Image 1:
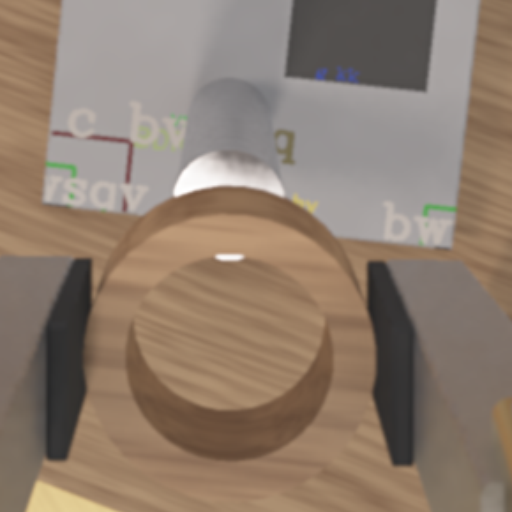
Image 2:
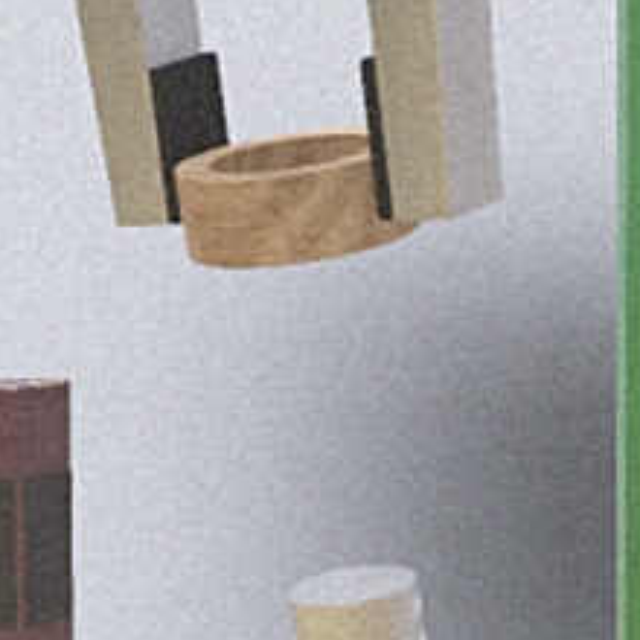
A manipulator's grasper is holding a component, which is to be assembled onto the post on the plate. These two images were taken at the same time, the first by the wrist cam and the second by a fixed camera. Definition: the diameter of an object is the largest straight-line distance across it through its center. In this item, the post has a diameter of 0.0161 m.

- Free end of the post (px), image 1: (229, 204)
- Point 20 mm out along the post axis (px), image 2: (327, 430)
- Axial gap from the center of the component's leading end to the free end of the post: 0.0438 m

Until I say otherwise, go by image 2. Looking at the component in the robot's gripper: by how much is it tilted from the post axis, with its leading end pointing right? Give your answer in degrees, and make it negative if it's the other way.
0
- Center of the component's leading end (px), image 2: (304, 239)
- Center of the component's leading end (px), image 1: (229, 315)
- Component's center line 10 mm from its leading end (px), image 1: (229, 355)
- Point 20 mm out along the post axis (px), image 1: (229, 251)
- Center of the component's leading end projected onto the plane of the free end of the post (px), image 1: (229, 195)

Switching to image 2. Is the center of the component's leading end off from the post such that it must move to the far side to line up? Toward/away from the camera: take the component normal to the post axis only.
No

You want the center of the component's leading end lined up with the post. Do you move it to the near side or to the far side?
Near side
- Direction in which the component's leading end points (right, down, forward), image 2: [0.16, 0.95, 0.27]
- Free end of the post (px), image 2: (351, 585)
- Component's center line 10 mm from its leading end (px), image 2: (293, 159)
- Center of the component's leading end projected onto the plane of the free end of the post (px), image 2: (357, 581)
